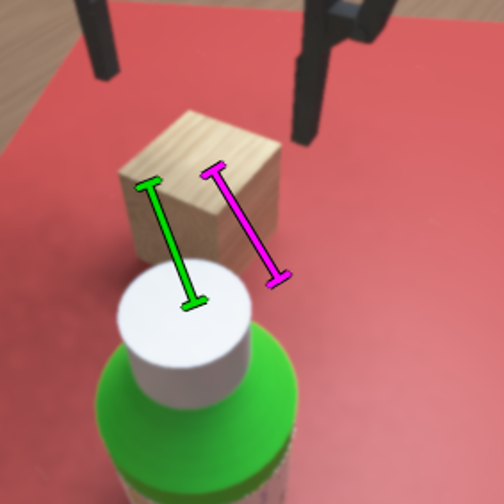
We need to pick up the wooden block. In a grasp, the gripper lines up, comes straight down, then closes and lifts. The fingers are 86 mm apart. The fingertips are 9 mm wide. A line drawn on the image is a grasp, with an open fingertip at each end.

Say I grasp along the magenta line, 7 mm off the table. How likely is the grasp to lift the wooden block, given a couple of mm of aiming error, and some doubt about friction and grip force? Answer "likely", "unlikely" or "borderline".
unlikely
